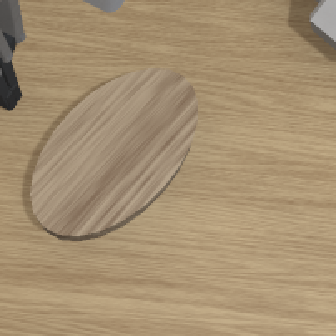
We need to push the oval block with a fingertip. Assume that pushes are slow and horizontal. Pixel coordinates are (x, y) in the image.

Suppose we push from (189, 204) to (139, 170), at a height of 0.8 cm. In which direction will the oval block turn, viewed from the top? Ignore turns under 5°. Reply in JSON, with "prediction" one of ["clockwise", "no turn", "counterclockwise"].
{"prediction": "no turn"}
